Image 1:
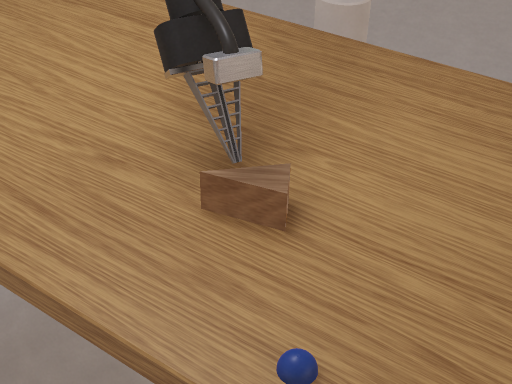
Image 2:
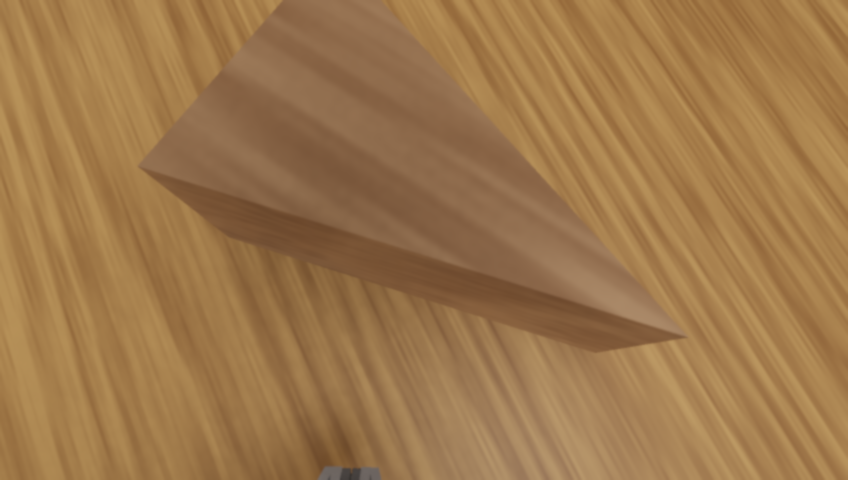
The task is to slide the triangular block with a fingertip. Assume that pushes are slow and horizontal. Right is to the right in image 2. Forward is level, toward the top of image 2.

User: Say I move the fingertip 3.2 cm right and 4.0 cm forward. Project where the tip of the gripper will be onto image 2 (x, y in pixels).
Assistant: [537, 243]

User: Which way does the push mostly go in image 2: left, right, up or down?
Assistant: up

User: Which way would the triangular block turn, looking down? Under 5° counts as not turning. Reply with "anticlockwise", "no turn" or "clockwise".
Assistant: anticlockwise
